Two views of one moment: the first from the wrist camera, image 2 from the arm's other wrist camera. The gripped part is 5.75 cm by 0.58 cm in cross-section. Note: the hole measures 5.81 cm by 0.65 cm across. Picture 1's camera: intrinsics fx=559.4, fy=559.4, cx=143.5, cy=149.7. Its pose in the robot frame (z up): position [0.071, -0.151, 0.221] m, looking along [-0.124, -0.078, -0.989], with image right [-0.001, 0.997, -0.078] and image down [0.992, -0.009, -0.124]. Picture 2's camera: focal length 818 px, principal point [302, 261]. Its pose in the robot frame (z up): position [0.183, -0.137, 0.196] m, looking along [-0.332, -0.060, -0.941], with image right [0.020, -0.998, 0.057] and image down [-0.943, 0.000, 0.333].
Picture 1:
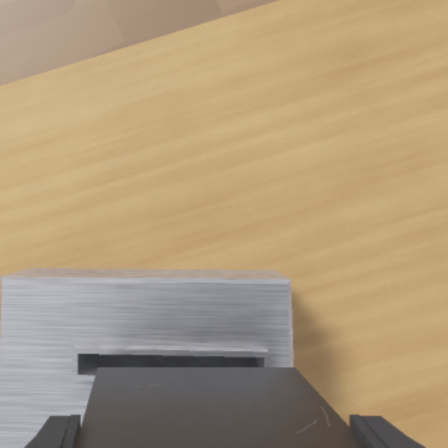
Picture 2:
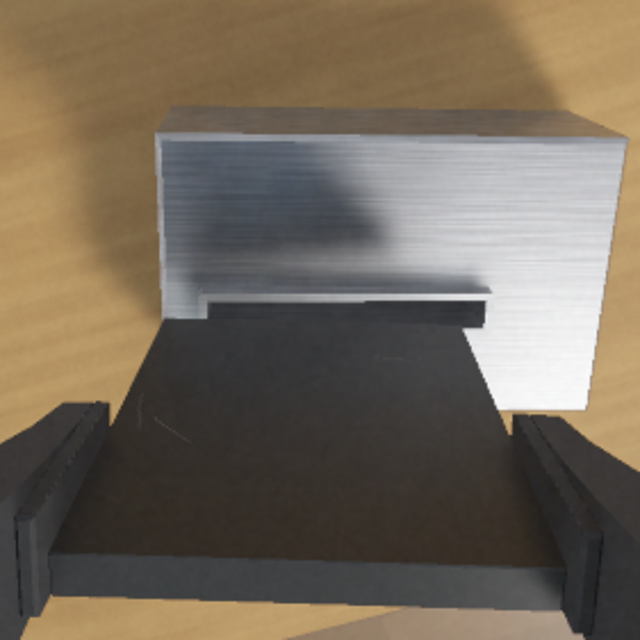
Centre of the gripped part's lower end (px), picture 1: [196, 377]
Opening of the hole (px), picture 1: [169, 366]
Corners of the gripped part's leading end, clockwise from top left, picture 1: [97, 367], [295, 367], [295, 388], [97, 388]
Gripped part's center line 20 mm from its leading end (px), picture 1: [203, 402]
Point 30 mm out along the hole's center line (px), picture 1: [166, 396]
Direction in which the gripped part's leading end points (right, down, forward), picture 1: [0.00, 0.09, 1.00]
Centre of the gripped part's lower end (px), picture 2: [312, 335]
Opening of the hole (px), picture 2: [347, 315]
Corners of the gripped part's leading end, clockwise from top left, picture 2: [164, 317], [461, 325], [459, 353], [165, 345]
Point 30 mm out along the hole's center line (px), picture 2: [366, 384]
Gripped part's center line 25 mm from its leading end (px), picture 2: [310, 394]
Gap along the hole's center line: 10.6 mm
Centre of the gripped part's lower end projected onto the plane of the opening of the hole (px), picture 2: [308, 313]
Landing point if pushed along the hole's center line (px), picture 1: [195, 368]
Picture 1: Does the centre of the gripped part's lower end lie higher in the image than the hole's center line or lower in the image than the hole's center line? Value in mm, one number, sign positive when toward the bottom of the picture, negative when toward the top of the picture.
0.4
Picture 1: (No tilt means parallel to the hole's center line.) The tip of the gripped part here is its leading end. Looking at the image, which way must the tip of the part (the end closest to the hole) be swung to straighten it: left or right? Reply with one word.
right
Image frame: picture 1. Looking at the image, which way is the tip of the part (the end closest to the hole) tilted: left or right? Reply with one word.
left
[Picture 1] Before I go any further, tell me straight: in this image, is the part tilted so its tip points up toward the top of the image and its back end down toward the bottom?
Yes
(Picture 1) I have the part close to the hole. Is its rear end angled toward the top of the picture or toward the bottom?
Bottom
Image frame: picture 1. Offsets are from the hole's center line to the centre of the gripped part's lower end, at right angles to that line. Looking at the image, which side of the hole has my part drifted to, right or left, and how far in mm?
Right, 8.1 mm
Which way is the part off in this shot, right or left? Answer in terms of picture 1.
It's off to the right.
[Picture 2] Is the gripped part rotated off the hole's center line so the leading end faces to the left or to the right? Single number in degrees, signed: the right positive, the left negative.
4
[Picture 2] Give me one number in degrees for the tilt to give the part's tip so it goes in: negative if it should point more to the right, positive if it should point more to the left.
+4°
